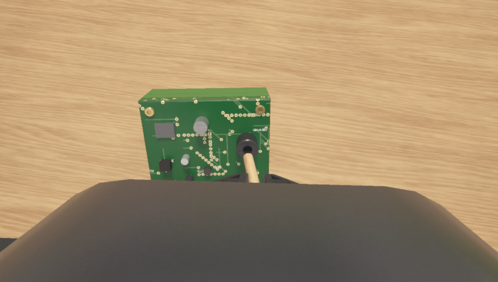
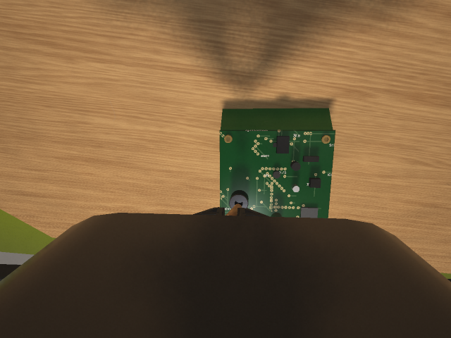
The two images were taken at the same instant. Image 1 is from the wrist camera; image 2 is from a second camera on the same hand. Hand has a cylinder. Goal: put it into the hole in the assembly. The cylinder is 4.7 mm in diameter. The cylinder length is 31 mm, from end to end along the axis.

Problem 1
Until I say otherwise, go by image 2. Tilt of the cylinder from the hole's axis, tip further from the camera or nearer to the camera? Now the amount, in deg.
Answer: Further, 7°
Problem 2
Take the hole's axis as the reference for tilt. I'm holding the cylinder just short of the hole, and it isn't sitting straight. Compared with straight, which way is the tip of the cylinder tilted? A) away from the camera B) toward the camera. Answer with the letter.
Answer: A
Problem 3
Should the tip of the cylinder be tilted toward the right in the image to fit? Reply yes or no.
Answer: no
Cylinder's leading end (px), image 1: (247, 157)
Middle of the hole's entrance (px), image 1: (247, 150)
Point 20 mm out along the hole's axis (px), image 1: (249, 168)
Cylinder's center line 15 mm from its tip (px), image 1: (252, 175)
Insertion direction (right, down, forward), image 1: [-0.04, -0.39, 0.92]
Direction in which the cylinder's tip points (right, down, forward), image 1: [-0.13, -0.50, 0.85]
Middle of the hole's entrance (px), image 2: (238, 203)
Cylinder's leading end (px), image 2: (238, 208)
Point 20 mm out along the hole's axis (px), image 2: (236, 214)
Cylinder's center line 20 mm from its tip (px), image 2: (232, 215)
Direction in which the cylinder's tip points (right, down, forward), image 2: [0.19, -0.06, 0.98]
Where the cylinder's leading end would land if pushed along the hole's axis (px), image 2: (238, 203)
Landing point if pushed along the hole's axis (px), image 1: (247, 150)
